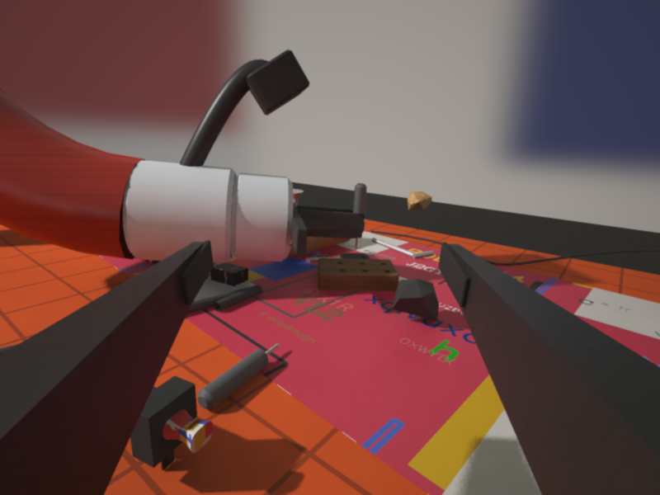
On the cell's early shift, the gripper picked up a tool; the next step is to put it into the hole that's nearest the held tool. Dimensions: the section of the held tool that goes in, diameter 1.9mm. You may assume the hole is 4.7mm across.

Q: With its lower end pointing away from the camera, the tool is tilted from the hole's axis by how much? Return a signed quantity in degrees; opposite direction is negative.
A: 4
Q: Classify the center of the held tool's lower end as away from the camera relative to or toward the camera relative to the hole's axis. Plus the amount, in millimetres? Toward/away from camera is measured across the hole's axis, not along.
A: Can't tell exactly from this view: probably between 8.0 mm toward and 3.0 mm away. I'd look again from closer, or from another side.
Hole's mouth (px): x=361, y=263
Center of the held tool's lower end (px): x=355, y=250
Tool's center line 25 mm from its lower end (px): x=358, y=219
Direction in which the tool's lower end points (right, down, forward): [-0.05, 0.94, 0.33]
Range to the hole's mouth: 29.9 cm
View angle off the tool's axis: 69°
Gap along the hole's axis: 10.7 mm
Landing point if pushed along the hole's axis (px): x=355, y=263
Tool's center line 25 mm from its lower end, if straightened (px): x=357, y=219
